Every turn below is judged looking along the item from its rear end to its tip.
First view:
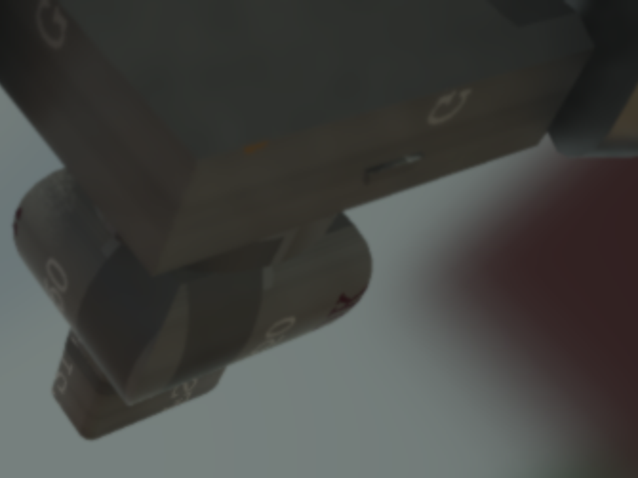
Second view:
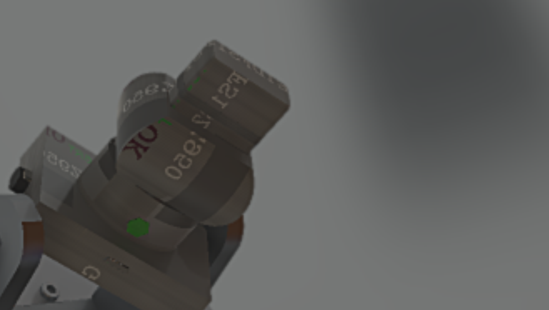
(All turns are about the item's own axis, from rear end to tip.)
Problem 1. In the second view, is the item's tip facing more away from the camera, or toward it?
toward
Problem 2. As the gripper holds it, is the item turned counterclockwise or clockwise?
counterclockwise
